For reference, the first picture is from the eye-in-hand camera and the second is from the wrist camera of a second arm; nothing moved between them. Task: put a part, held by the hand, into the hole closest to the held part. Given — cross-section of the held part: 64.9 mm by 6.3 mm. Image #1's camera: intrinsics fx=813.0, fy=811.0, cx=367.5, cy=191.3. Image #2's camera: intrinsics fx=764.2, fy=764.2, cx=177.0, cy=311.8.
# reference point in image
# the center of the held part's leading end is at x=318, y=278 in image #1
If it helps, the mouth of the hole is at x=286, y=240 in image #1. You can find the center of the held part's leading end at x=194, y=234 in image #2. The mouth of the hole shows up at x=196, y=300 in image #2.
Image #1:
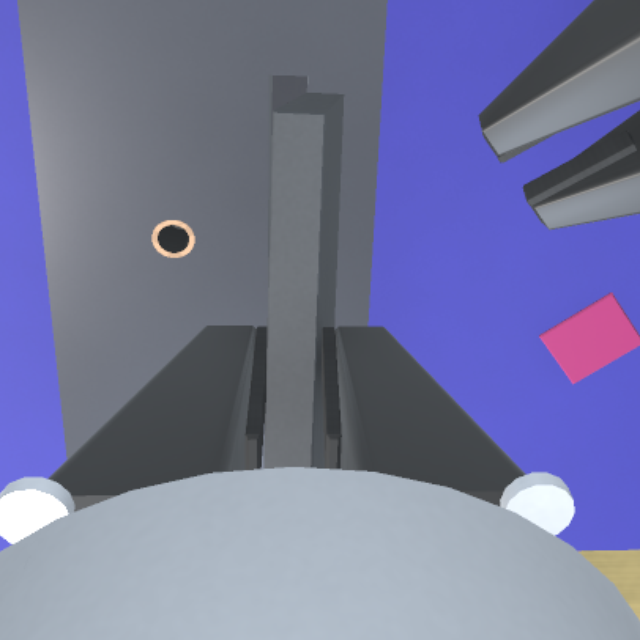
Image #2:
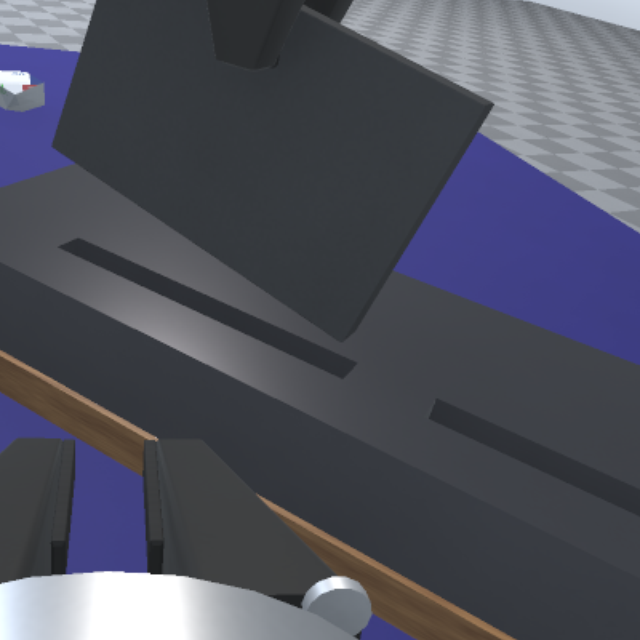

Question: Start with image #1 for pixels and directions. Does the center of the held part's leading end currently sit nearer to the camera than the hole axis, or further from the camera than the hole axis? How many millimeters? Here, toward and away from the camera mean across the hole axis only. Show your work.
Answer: Image #1: leading end at x=318, y=278, hole at x=286, y=240
Image #2: leading end at x=194, y=234, hole at x=196, y=300
Let g be the gap along the axis, d the offset away from image #1's camera, and s the offset to the right in image #1
s ≈ 6.1 mm
In image #1 it looks 6.3 mm out along the axis: 0.43 g + 0.9 d - 0.04 s = 6.3
In image #2 it looks 11.5 mm out along the axis: 0.87 g + 0.23 d - 0.44 s = 11.5
Solving: g = 16.5 mm, d = -0.6 mm
=> Nearer, 0.6 mm
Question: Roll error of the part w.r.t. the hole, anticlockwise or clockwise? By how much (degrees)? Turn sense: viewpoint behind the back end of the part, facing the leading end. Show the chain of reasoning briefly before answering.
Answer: Across its leading end, its midline runs from x=300, y=277 to x=336, y=279
Matched to the hole, that would run from x=300, y=277 to x=336, y=279
So it's rolled about 0°
=> 0°
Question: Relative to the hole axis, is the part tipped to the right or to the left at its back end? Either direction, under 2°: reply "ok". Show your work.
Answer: Leading end at x=318, y=278
30 mm back along its center line: x=300, y=338
If it were straight, that would be at x=321, y=378
The difference has a component of 21.8 px to the left
At about 7.13 px/mm, that's 21.8 / 7.13 = 3.1 mm
Its back end leans asin(3.1 / 30) = 6° that way, so its leading end points to the right
=> Left
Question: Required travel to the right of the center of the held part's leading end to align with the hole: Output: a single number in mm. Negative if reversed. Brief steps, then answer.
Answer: Leading end at x=318, y=278, hole at x=286, y=240
Gap along the axis ≈ 16.3 mm
Pushed straight in, it lands at x=317, y=238
Its miss has a component of 31.3 px to the right
Scale that way ≈ 5.16 px/mm
Offset = 31.3 / 5.16 = 6.1 mm
=> -6.1
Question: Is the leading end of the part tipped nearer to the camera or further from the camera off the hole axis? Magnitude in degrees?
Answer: Further, 12°
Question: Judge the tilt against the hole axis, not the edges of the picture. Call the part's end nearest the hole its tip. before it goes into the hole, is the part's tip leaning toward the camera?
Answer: no
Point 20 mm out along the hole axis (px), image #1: x=283, y=290
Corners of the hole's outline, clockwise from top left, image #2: x=56, y=247, x=78, y=237, x=358, y=363, x=343, y=379
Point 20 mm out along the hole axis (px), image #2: x=212, y=205
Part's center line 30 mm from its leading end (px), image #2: x=264, y=74
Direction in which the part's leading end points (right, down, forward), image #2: [-0.36, 0.79, 0.50]
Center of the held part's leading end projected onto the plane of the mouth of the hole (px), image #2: x=181, y=312
